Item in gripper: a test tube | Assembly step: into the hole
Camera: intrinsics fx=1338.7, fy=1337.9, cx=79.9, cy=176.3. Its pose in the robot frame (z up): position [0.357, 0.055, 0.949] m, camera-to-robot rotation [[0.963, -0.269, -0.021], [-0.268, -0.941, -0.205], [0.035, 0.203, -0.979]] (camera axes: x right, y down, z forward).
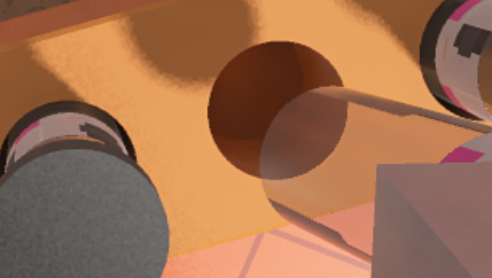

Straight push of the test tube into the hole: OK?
Not yet. Swing the test tube's tail end 14.0° left, pivoting on its tip. Shift the test tube 1 mm toward the top of the picture. Then push it straight in.
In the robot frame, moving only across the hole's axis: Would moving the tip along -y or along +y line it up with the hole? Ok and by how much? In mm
+y, 1 mm
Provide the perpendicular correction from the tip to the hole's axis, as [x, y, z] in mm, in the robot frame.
[0.2, 1.1, 0.0]
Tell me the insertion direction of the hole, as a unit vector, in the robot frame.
[0.00, 0.00, -1.00]
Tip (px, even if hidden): (324, 158)
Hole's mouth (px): (277, 111)
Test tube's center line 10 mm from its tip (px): (356, 170)
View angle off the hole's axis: 13.7°
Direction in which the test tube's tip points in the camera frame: [-0.28, -0.19, 0.94]
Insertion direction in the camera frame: [-0.04, -0.20, 0.98]
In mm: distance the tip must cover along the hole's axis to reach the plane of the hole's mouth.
Unclear when looking along the axis: about 30 to 54 mm. A side view would settle it.
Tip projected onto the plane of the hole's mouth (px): (278, 117)
